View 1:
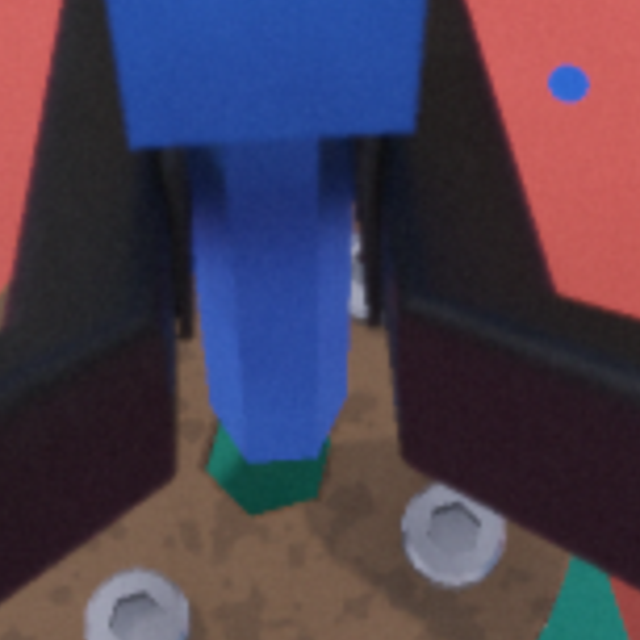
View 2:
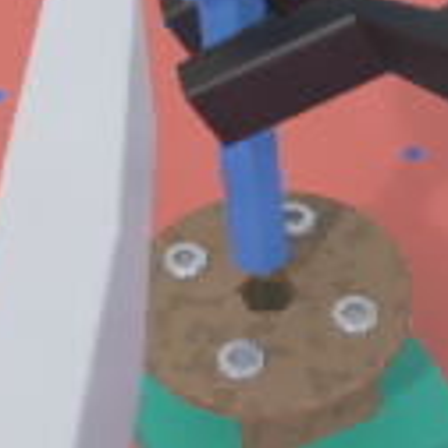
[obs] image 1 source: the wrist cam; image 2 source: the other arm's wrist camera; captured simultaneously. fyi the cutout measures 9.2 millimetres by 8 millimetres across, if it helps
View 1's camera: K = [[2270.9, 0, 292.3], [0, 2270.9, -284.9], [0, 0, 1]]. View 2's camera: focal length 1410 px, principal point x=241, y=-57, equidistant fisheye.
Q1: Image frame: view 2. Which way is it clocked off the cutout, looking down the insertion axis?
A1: Clockwise

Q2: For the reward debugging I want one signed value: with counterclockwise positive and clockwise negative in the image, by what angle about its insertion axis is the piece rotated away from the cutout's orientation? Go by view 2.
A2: -12°

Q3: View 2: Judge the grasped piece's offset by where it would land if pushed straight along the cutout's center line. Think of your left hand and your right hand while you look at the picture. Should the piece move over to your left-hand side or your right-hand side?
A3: It should move over to the right-hand side.

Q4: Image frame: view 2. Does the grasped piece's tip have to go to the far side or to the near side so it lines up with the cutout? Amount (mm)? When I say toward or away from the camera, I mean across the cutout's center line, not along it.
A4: Near side, 1 mm

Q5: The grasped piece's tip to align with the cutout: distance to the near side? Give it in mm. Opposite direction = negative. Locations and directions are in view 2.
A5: 1

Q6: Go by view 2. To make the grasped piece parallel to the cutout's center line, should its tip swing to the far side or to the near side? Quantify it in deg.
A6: 0°

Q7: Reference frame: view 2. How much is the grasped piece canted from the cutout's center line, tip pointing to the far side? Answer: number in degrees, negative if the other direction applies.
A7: 0
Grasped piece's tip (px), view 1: x=278, y=400
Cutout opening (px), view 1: x=268, y=448
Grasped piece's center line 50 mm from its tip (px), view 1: x=266, y=61
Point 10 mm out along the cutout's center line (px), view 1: x=264, y=402
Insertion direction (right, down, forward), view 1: [0.01, 0.57, 0.82]
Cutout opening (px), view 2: x=268, y=290
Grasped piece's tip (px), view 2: x=259, y=253
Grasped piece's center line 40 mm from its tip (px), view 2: x=236, y=52
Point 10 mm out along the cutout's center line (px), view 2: x=264, y=248
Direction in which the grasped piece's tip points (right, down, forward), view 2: [0.08, 0.80, 0.59]
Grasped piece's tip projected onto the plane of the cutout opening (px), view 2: x=263, y=286
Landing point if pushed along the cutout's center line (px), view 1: x=280, y=438
